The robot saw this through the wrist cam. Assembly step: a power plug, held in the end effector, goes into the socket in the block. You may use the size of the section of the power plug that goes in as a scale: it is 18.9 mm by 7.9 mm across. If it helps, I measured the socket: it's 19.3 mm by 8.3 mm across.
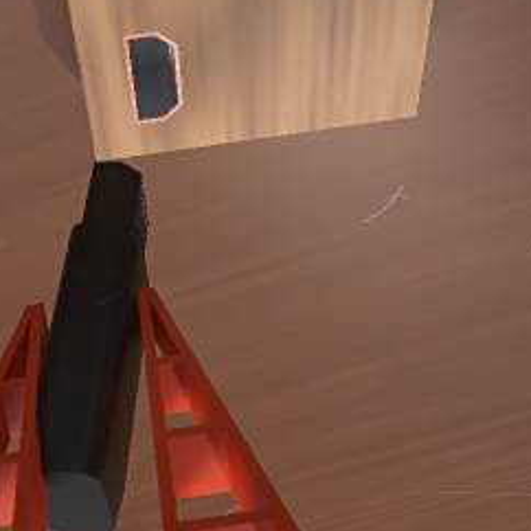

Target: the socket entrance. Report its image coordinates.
[154, 78]

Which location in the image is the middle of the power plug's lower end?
[123, 197]

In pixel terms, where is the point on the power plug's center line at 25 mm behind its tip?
[103, 315]

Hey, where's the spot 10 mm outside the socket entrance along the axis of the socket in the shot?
[160, 111]

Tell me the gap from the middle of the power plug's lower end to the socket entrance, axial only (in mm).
21.5

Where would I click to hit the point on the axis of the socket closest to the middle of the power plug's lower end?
[168, 153]

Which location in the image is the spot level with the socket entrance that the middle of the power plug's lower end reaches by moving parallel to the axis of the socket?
[114, 120]

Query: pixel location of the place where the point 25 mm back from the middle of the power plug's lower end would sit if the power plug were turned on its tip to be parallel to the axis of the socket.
[137, 308]

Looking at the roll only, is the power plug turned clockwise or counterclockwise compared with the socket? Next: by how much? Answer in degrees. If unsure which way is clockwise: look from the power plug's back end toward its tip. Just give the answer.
0°

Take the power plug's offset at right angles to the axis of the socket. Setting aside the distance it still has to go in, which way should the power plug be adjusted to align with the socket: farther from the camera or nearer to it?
Nearer

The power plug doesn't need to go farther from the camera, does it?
No, it doesn't.

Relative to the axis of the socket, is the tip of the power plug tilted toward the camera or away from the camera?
toward

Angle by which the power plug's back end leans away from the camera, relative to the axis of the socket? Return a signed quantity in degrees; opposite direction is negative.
3

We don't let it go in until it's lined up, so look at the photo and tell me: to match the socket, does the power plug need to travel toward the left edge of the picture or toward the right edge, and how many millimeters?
Toward the right edge, 8.8 mm

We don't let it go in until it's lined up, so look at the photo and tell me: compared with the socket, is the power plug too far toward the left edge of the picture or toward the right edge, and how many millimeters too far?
Toward the left edge, 8.8 mm
